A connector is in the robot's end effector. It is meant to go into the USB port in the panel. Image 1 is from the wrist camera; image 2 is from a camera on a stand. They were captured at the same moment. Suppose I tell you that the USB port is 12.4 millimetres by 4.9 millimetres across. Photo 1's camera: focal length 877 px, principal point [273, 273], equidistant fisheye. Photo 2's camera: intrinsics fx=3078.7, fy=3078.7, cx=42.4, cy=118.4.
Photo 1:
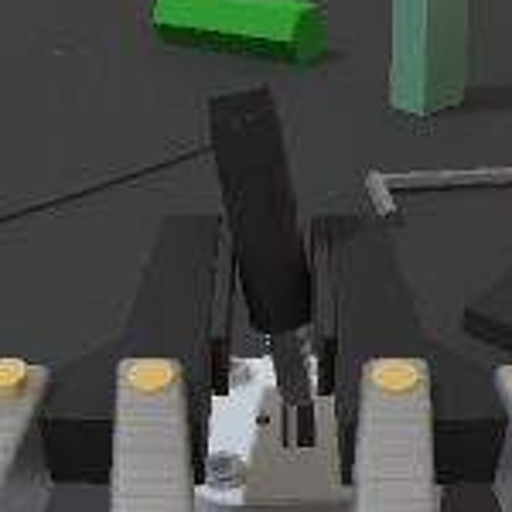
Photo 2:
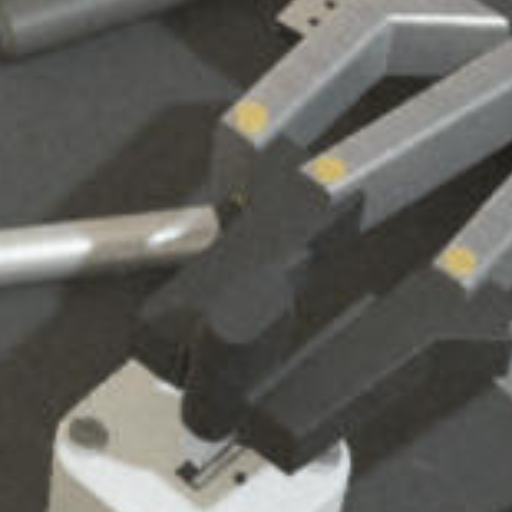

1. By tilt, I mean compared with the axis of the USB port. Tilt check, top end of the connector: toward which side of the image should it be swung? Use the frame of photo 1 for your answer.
Right
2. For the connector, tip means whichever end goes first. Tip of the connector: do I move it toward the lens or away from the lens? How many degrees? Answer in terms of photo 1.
Away from the lens, 9°
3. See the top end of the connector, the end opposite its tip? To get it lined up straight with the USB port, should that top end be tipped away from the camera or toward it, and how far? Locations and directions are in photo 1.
Toward the camera, 9 degrees.
